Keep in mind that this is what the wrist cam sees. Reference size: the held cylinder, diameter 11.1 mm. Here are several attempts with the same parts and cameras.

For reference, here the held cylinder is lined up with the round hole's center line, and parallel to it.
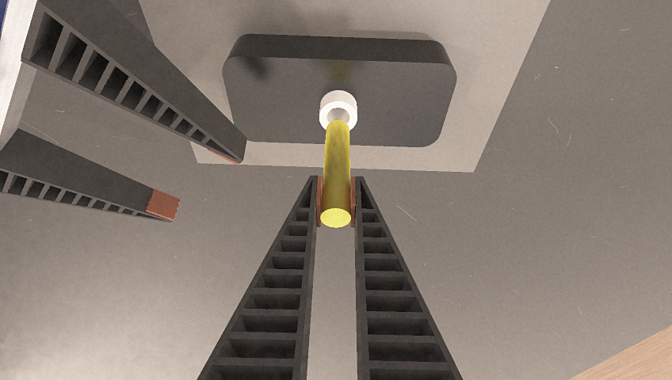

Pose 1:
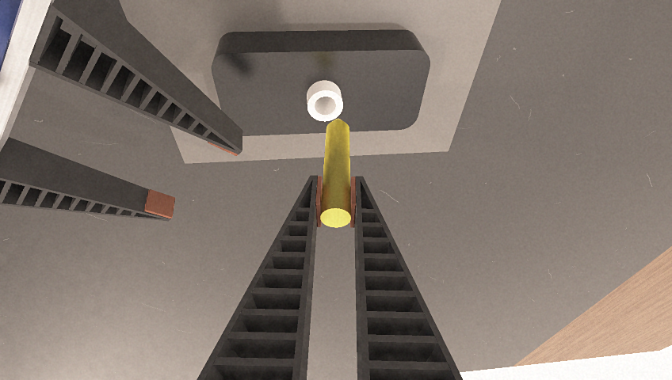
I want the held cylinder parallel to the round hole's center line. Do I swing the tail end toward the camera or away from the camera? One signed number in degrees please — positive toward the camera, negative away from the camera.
-1
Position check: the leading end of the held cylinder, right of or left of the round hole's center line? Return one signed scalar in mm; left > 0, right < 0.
-5.1
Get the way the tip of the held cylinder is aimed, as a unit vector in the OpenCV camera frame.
[0.02, -0.73, 0.69]

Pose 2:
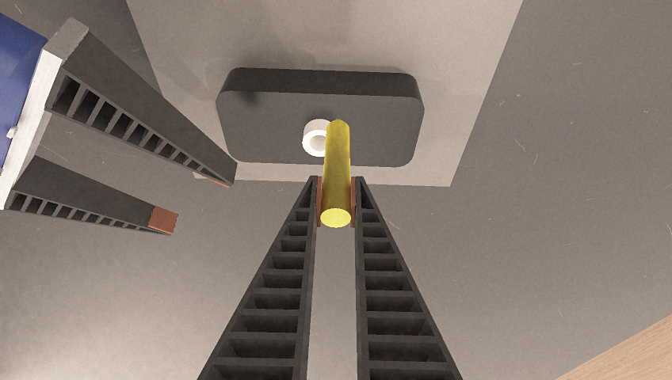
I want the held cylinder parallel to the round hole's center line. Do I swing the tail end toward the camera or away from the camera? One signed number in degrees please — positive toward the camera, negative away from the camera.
0
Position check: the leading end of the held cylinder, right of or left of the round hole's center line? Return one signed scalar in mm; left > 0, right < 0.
-9.0
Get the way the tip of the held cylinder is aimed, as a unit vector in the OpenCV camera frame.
[0.02, -0.73, 0.69]

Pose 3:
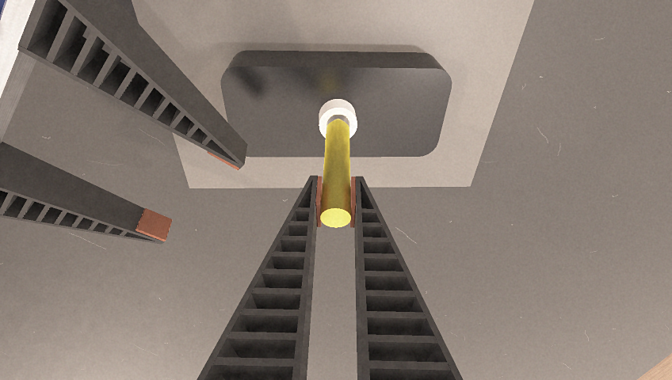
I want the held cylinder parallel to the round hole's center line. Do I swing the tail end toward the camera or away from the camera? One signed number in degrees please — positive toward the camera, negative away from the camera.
8
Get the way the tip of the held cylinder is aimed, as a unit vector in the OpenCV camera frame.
[0.02, -0.73, 0.69]
